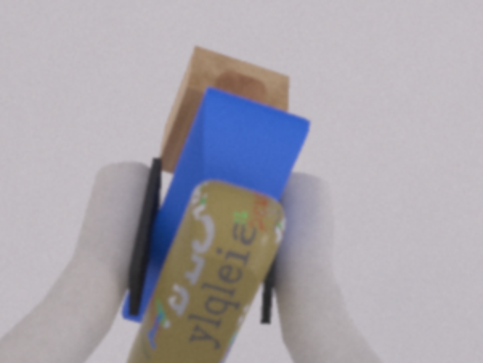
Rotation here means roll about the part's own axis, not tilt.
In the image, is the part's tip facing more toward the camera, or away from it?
away

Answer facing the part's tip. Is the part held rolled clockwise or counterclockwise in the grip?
counterclockwise
